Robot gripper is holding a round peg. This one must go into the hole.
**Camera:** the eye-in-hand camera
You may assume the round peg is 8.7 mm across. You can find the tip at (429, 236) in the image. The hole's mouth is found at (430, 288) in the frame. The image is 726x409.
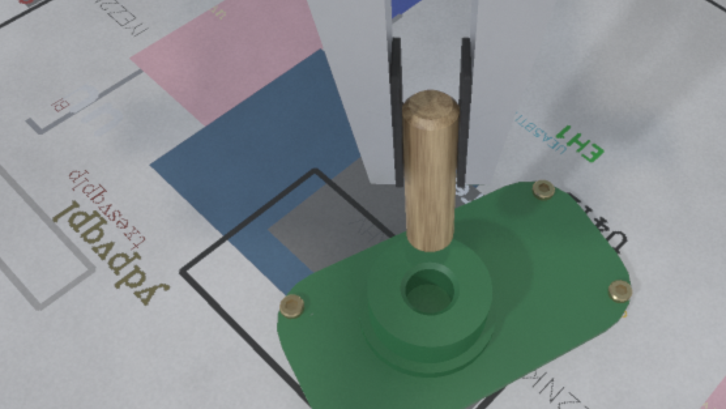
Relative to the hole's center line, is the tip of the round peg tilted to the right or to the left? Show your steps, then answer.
Tip at (429, 236)
30 mm back along its center line: (430, 115)
If it were straight, that would be at (439, 132)
The difference has a component of 10.5 px to the left
At about 6.68 px/mm, that's 10.5 / 6.68 = 1.6 mm
Its top leans asin(1.6 / 30) = 3° that way, so its tip points to the right
Answer: right

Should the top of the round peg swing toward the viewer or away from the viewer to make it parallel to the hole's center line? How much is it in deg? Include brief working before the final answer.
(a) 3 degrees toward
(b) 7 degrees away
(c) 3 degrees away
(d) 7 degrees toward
If it were straight, the round peg would be seen about 31° from end-on
It's seen about 38° from end-on
Its top leans 38 - 31 = 7° away from the viewer, so its tip points toward the viewer
Answer: d

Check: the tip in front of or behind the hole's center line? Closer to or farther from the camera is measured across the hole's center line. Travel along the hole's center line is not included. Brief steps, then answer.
Tip at (429, 236), hole at (430, 288)
Gap along the axis ≈ 9.5 mm
Pushed straight in, it lands at (427, 260)
Its miss has a component of 27.1 px away from the viewer
Scale that way ≈ 4.49 px/mm
Offset = 27.1 / 4.49 = 6.0 mm
Answer: behind
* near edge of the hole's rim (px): (427, 310)
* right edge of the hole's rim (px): (454, 290)
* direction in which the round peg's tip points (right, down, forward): [0.00, 0.57, 0.82]
